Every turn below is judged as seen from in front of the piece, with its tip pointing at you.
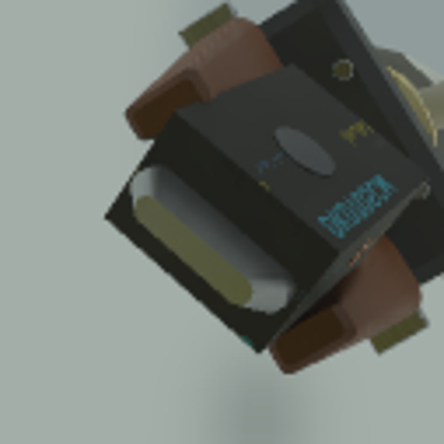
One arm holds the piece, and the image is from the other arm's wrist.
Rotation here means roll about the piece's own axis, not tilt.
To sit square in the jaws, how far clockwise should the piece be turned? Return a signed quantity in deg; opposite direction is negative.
20
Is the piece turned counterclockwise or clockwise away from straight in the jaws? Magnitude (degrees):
20° counterclockwise
